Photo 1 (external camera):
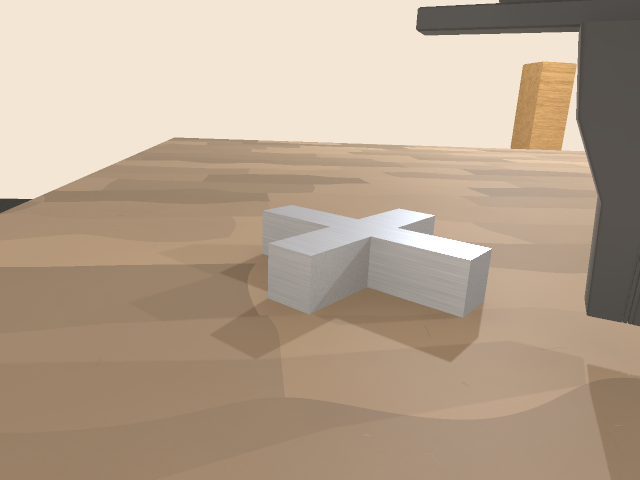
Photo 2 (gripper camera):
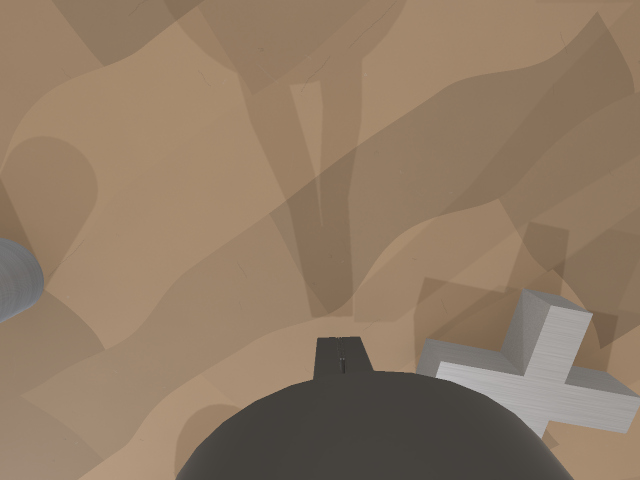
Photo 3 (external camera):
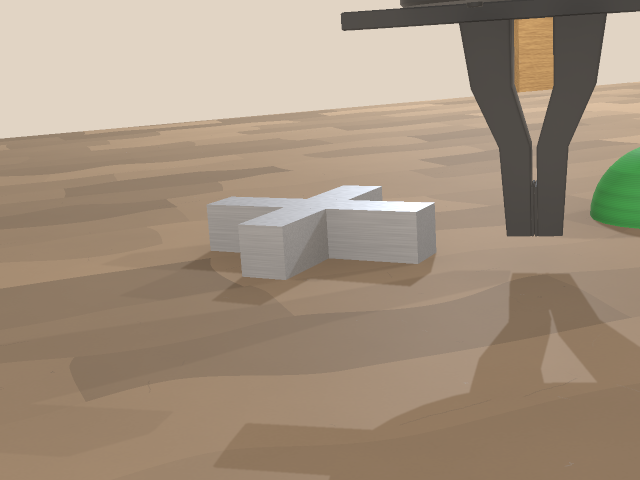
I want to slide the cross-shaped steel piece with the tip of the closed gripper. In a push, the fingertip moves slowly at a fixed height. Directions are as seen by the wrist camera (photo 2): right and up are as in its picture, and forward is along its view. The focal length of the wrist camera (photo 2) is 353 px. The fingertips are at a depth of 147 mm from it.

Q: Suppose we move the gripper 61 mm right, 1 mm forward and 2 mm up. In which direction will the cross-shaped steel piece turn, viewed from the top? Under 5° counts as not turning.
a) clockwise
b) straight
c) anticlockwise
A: a
